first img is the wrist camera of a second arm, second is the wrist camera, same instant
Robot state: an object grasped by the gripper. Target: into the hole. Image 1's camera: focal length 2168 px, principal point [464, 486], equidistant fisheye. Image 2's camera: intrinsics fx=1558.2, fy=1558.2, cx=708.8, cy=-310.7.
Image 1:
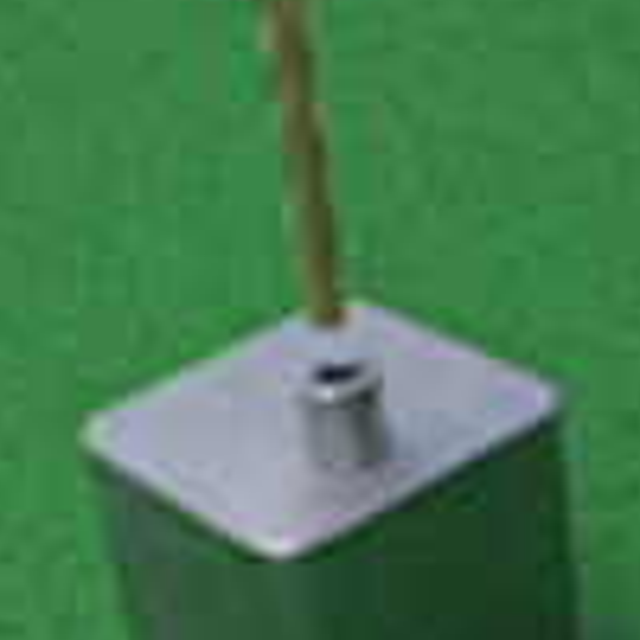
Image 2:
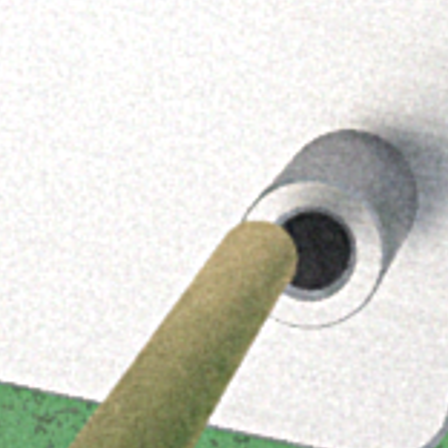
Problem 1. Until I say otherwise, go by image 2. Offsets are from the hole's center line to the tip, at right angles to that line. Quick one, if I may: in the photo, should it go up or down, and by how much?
Down, 2.1 mm
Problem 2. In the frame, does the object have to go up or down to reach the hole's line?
It has to go down in the frame.
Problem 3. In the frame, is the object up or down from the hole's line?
It's up from the line in the frame.
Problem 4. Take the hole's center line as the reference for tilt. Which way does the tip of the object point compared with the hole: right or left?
Left
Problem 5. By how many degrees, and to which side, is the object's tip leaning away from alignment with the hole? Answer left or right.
2 degrees, left
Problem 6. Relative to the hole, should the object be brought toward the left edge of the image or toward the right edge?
It should be brought toward the right edge.
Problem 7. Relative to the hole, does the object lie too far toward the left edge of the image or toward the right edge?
It lies too far toward the left edge.
